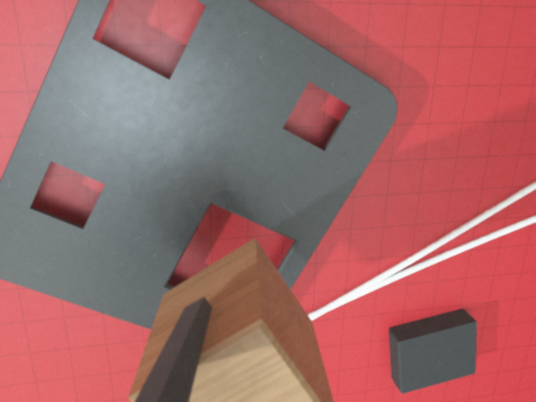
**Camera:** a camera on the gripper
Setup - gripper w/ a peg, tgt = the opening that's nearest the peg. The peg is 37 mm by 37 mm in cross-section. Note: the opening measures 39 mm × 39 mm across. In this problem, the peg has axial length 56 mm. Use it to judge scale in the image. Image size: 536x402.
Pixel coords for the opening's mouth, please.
(232, 264)
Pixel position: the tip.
(238, 306)
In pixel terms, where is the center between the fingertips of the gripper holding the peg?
(240, 359)
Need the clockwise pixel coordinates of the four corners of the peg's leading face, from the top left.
(168, 293), (254, 241), (306, 318), (224, 366)
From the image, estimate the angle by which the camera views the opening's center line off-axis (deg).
29°
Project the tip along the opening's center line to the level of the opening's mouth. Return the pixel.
(227, 264)
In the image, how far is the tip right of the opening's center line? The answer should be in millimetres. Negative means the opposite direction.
-1.7
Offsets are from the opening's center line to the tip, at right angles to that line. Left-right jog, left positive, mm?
-1.7 mm
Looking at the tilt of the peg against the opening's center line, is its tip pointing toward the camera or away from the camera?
away
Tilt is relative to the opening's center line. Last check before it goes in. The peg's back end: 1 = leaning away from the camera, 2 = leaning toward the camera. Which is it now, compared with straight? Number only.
2
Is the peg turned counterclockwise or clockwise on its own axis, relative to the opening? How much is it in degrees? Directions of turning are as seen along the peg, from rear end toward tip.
clockwise, 29°
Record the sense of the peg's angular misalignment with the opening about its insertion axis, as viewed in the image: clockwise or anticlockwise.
clockwise
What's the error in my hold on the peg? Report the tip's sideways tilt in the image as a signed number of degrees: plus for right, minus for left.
7°
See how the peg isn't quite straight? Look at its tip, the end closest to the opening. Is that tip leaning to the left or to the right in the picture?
Right
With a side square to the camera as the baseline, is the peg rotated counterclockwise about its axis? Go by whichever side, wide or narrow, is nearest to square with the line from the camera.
yes
